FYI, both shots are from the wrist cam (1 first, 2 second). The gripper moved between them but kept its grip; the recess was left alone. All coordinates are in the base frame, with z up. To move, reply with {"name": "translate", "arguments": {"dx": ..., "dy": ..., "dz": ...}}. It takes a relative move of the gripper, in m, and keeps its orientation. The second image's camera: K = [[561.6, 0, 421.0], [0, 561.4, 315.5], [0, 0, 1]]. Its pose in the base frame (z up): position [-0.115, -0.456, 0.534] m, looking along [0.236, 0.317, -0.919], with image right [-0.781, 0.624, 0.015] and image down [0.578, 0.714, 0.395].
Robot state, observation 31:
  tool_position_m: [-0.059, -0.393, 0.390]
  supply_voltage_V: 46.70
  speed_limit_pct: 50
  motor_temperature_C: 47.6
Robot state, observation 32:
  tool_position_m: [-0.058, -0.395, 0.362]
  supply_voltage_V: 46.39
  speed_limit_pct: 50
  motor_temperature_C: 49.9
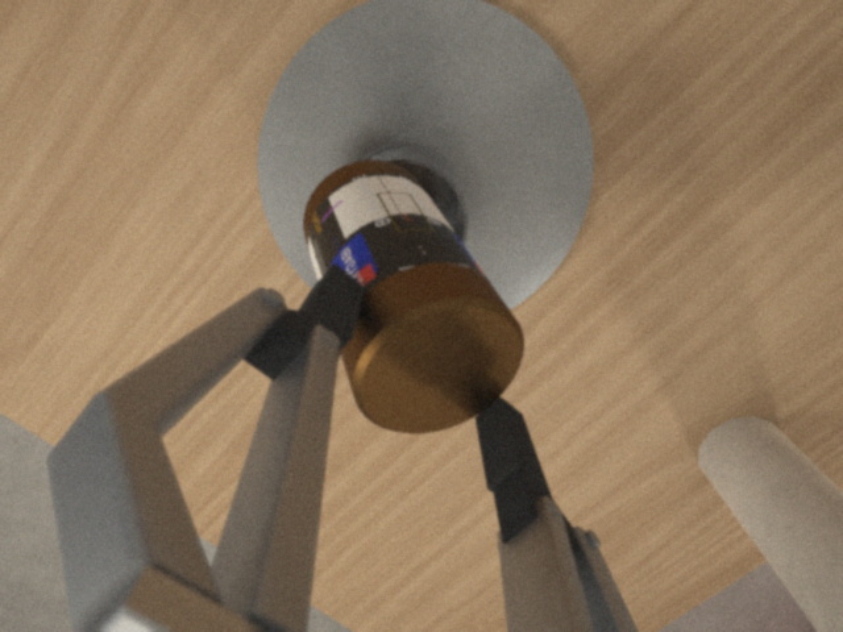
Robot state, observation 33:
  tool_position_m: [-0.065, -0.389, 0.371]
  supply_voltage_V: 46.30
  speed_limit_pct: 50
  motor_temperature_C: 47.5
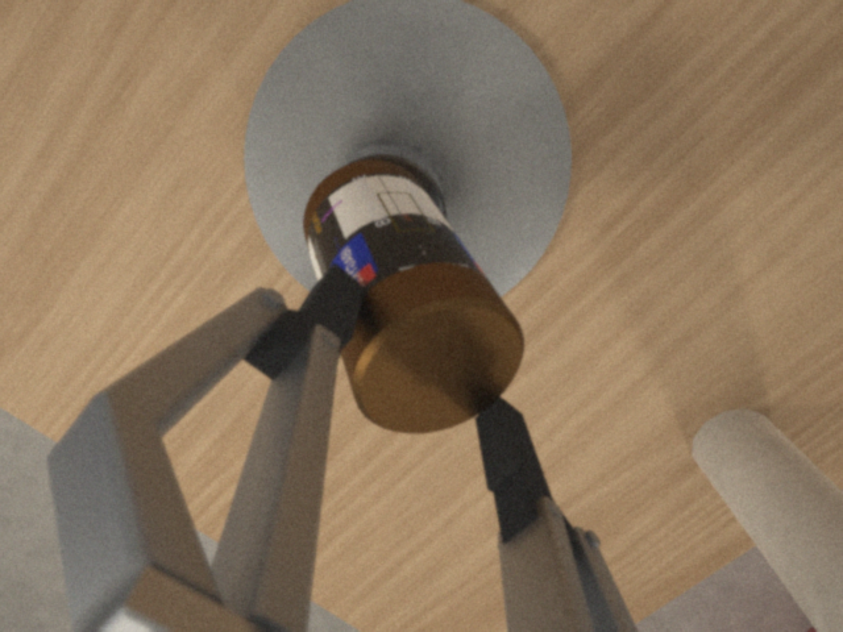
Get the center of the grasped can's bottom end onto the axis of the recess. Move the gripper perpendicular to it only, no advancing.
{"name": "translate", "arguments": {"dx": -0.001, "dy": 0.009, "dz": 0.000}}

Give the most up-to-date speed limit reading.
50%

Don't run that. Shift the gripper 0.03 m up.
{"name": "translate", "arguments": {"dx": 0.000, "dy": 0.000, "dz": 0.030}}

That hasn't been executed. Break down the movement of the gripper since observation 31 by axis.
[-0.006, 0.004, -0.019]

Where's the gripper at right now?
[-0.065, -0.389, 0.371]
